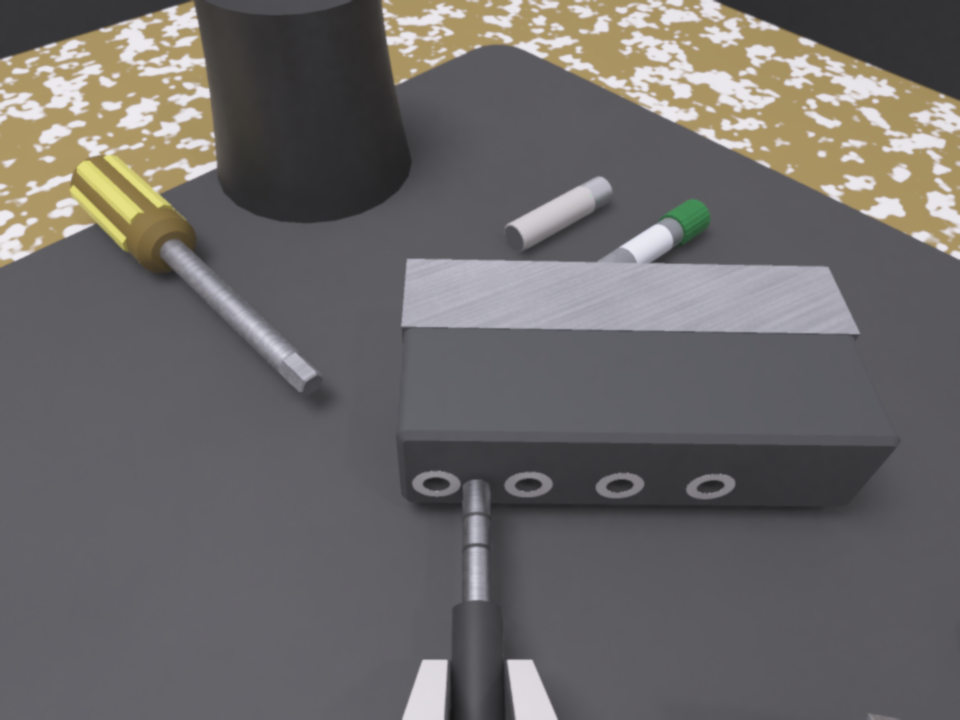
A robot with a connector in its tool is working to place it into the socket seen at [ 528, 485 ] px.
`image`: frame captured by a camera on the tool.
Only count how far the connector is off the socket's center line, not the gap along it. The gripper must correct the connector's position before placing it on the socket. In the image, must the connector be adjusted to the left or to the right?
To the right
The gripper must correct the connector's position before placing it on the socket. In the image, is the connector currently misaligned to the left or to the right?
To the left
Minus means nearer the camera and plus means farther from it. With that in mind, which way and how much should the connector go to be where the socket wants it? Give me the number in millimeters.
+3.1 mm
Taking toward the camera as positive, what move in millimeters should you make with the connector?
-3.1 mm
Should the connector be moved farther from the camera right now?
Yes
